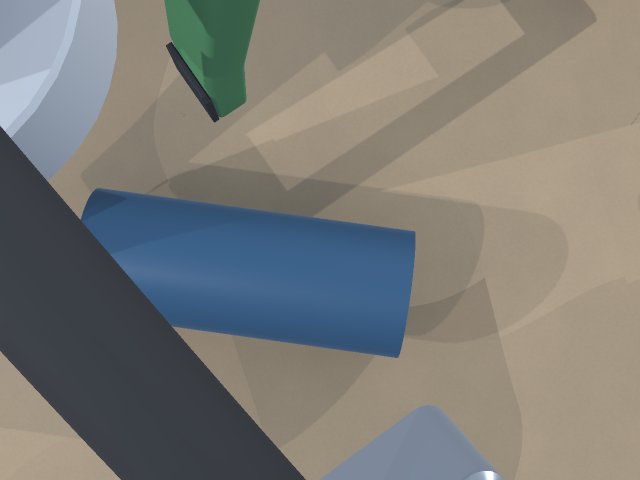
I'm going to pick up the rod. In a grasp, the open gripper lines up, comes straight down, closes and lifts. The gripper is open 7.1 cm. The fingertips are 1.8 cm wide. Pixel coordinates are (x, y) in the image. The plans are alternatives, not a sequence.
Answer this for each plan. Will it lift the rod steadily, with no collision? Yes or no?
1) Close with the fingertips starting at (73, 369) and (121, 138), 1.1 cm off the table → Yes
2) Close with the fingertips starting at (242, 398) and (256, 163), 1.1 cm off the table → Yes
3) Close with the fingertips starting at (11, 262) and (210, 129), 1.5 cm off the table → No
